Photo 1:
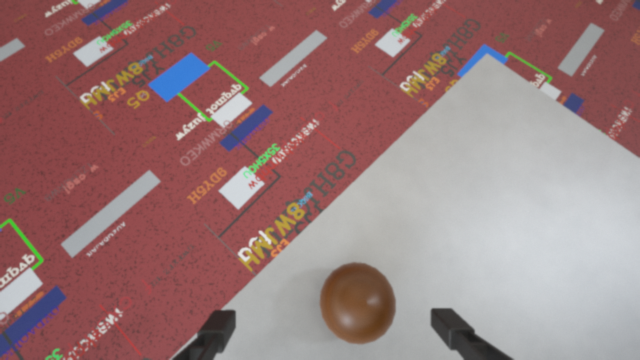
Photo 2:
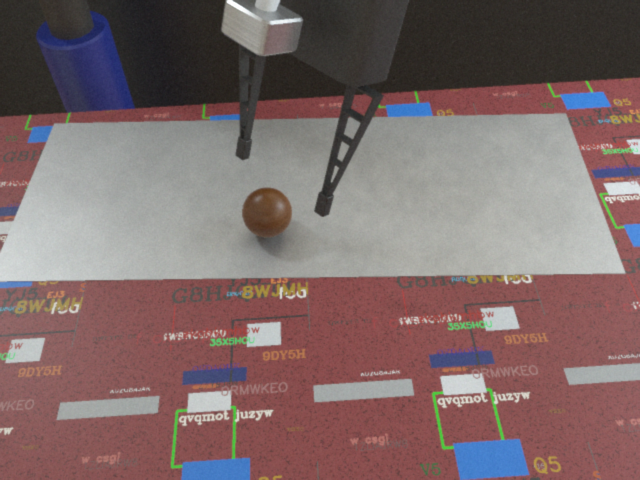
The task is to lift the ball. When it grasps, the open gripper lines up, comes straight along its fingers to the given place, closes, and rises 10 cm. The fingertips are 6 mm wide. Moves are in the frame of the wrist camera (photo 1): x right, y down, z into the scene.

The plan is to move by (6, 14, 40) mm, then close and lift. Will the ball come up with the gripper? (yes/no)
yes
